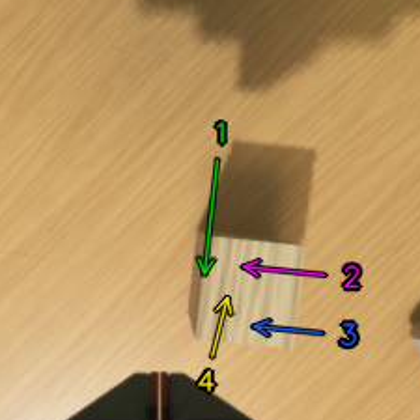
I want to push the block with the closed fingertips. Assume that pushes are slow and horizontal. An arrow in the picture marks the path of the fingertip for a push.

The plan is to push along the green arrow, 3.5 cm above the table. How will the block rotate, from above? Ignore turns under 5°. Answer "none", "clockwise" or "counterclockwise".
counterclockwise
